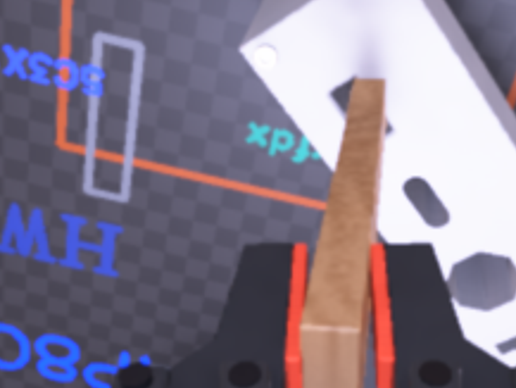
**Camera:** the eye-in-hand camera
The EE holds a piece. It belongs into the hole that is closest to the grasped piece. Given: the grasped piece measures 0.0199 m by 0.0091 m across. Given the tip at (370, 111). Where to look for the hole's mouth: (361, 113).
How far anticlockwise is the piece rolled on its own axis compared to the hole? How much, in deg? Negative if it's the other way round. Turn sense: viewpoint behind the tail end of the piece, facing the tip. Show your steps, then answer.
Across its tip, its midline runs from (355, 110) to (384, 111)
Matched to the hole, that would run from (357, 118) to (382, 104)
So it's rolled about 34° clockwise
Answer: -34
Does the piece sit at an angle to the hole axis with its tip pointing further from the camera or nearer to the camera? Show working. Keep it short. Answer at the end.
If it were straight, the piece would be seen about 26° from end-on
It's seen about 23° from end-on
Its tail end leans 26 - 23 = 3° nearer to the camera, so its tip points further from the camera
Answer: Further
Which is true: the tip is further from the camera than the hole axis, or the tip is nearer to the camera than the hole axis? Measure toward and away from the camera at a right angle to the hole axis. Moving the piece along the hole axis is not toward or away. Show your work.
Tip at (370, 111), hole at (361, 113)
Gap along the axis ≈ 2.5 mm
Pushed straight in, it lands at (370, 107)
Its miss has a component of 6.3 px nearer to the camera
Scale that way ≈ 3.19 px/mm
Offset = 6.3 / 3.19 = 2.0 mm
Answer: Nearer
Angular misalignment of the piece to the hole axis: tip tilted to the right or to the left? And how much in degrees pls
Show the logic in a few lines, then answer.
Tip at (370, 111)
50 mm back along its center line: (357, 198)
If it were straight, that would be at (364, 209)
The difference has a component of 8.4 px to the left
At about 4.54 px/mm, that's 8.4 / 4.54 = 1.9 mm
Its tail end leans asin(1.9 / 50) = 2° that way, so its tip points to the right
Answer: Right, 2 degrees
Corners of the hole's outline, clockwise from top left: (328, 94), (355, 77), (394, 131), (367, 147)
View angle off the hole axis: 26 degrees
